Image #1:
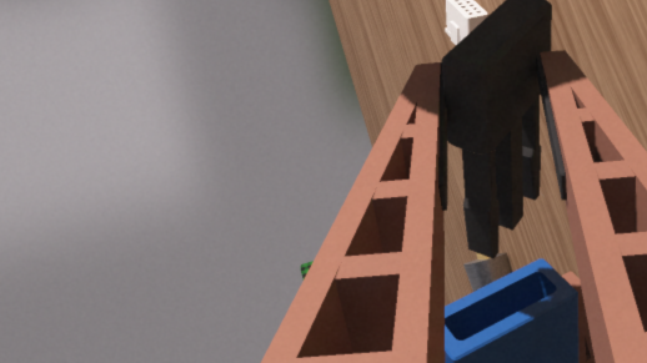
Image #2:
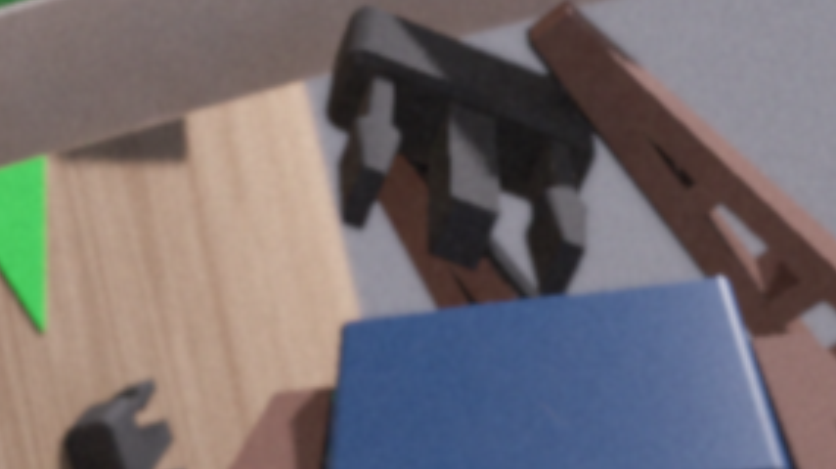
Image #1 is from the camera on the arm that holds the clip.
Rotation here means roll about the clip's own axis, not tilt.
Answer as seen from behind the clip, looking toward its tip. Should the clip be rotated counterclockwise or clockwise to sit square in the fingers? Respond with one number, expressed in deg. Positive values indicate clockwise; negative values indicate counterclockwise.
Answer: -31
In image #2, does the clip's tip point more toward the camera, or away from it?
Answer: Toward
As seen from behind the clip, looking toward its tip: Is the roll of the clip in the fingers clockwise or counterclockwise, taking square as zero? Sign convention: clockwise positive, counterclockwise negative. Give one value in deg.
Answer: 31
